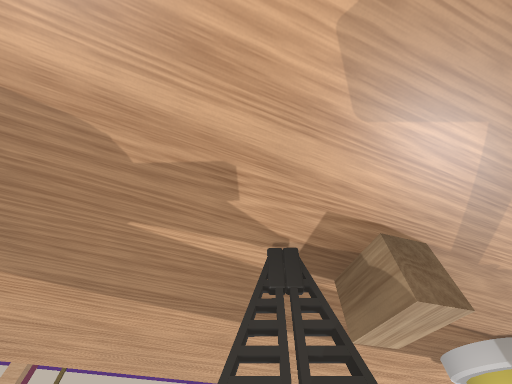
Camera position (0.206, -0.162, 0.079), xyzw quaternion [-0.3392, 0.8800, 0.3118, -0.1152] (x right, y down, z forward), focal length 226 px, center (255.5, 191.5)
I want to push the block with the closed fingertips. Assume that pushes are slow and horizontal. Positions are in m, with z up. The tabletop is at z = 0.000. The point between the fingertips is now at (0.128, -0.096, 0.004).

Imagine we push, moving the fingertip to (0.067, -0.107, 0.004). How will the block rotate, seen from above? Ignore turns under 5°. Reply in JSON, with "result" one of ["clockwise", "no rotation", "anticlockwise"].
{"result": "anticlockwise"}
